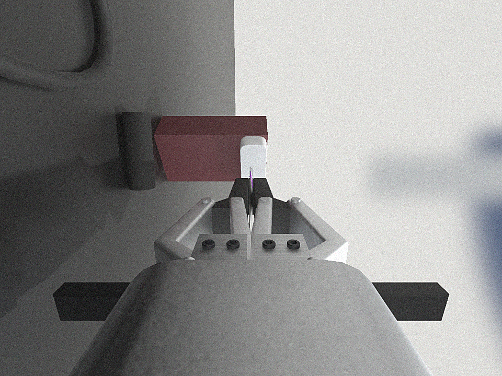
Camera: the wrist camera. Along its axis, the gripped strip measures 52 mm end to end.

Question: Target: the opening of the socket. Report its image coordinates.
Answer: (251, 174)
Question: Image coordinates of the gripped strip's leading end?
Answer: (251, 173)
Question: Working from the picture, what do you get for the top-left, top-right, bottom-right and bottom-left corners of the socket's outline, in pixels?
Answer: (250, 167), (252, 167), (252, 181), (250, 181)
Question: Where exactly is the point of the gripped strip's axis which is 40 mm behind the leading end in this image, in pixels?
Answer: (250, 219)
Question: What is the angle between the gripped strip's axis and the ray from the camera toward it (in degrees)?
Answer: 44°
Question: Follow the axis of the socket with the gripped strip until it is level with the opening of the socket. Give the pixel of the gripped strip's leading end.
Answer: (251, 162)
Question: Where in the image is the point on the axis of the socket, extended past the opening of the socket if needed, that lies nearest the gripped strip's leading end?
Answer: (251, 186)
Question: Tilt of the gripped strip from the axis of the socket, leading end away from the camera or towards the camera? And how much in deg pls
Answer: Towards, 2°
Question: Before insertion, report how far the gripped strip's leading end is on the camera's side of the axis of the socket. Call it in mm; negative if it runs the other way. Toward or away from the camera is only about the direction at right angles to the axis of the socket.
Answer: 12.8
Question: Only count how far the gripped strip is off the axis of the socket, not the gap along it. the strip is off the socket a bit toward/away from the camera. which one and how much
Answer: toward, 12.8 mm
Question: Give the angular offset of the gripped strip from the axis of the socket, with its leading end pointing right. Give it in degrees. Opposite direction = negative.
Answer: 0
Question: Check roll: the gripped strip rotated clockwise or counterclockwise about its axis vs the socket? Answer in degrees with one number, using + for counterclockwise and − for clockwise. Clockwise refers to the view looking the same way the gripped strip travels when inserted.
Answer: 6
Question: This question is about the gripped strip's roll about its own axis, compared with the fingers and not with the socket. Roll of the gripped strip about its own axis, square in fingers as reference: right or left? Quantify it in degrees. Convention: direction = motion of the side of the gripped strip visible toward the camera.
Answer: Left, 6°
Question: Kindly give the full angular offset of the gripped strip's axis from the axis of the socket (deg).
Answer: 2°
